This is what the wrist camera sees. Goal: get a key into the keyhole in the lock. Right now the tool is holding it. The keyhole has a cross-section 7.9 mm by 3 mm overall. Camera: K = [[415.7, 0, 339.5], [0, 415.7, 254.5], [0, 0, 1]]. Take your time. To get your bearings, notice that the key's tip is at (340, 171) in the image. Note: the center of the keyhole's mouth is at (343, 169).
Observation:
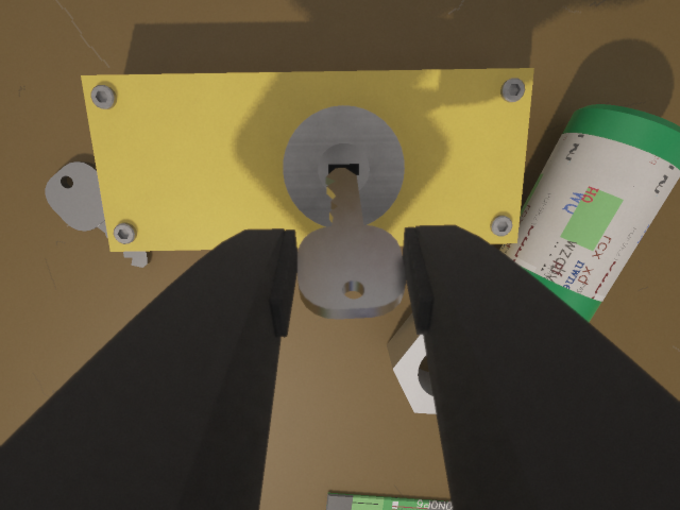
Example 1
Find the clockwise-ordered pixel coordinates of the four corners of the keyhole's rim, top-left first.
(328, 164), (359, 163), (359, 175), (328, 176)
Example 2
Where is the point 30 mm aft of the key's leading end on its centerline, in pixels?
(350, 272)
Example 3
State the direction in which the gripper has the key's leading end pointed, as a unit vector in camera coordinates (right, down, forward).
[-0.07, -0.76, 0.64]
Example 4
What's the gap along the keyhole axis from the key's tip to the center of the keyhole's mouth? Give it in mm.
Unclear when looking along the axis: about 1 to 13 mm. A look from the side would settle it.
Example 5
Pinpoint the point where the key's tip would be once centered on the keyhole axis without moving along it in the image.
(344, 172)
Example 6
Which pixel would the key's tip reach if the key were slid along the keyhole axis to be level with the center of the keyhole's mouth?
(339, 169)
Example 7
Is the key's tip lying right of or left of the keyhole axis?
Left
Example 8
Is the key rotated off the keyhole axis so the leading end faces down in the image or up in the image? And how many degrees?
Up, 35°
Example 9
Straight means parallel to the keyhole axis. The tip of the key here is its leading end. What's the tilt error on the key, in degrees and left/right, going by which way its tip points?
3° left
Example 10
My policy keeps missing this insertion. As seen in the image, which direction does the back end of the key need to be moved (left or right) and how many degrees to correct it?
Left, 3 degrees
